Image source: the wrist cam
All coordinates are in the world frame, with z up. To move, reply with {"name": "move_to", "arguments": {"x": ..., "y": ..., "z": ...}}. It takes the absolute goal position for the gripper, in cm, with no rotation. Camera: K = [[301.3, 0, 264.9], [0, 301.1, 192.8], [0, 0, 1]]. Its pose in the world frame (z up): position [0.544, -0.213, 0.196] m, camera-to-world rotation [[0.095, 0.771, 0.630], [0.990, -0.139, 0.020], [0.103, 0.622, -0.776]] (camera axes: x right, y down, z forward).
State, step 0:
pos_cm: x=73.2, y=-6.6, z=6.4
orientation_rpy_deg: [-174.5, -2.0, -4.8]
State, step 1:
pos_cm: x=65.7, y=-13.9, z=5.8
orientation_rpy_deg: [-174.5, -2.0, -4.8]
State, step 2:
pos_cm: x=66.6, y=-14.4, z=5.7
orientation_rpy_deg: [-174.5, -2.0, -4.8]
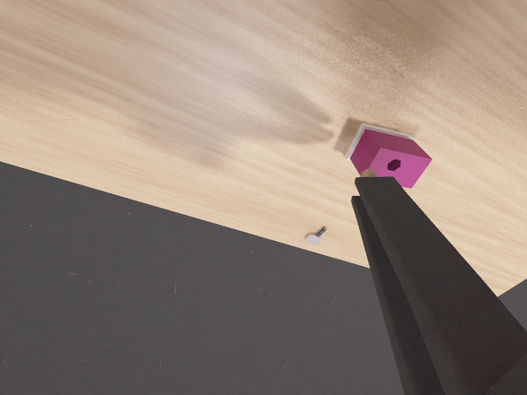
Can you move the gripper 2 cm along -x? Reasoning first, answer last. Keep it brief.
Now at x=66.6, y=-14.4, z=5.7
Move by x=-2.0, y=0.0, z=0.0
x: 66.6 - 2.0 = 64.6
y: -14.4 + 0.0 = -14.4
z: 5.7 + 0.0 = 5.7
Answer: {"name": "move_to", "arguments": {"x": 64.6, "y": -14.4, "z": 5.7}}
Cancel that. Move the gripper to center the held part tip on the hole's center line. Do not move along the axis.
{"name": "move_to", "arguments": {"x": 66.7, "y": -12.2, "z": 5.7}}
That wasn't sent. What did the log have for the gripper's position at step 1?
x=65.7, y=-13.9, z=5.8
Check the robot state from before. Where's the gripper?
x=66.6, y=-14.4, z=5.7
